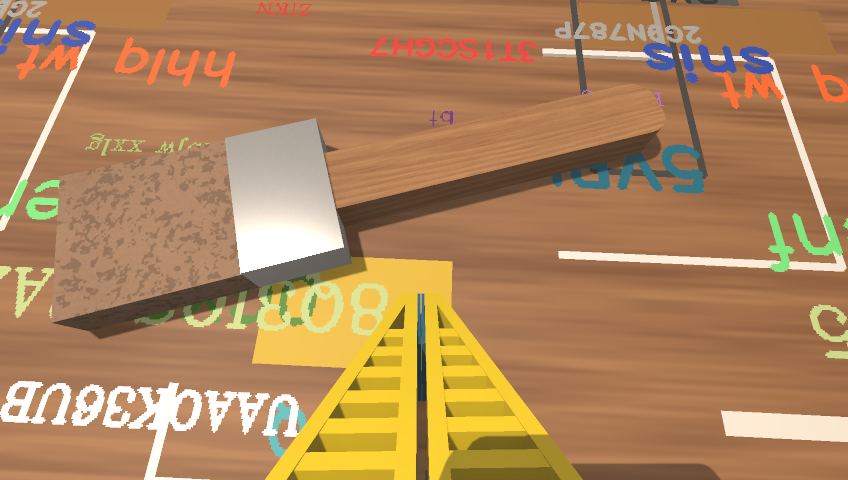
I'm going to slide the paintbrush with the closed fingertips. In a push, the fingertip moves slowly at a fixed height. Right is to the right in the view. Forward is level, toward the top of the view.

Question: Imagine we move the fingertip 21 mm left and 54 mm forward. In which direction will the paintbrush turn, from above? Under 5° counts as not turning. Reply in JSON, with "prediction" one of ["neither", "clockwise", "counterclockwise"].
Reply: {"prediction": "counterclockwise"}

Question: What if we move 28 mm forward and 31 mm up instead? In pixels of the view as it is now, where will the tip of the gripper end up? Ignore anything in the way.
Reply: (421, 152)
